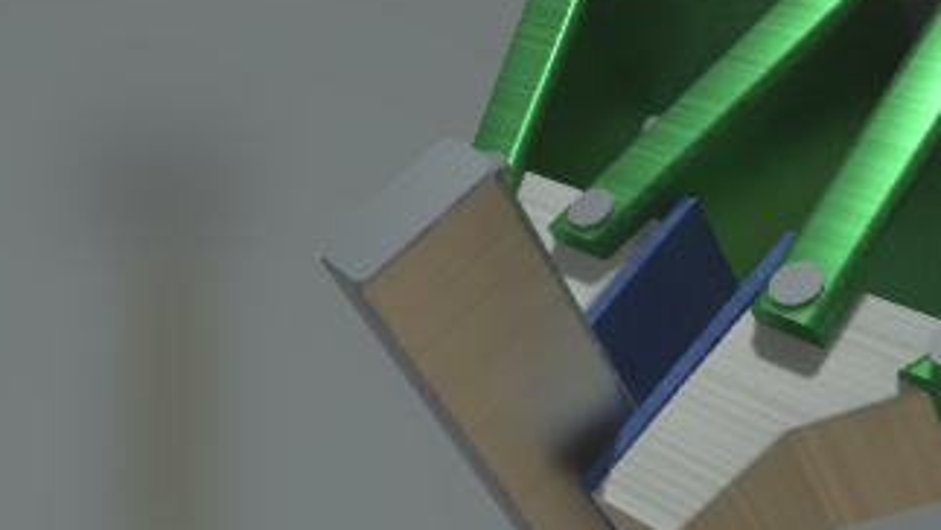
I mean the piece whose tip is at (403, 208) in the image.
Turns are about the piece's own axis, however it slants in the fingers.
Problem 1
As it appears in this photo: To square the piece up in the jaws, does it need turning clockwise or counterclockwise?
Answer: Counterclockwise
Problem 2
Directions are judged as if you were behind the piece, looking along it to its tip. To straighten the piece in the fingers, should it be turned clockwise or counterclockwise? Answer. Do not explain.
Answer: Clockwise
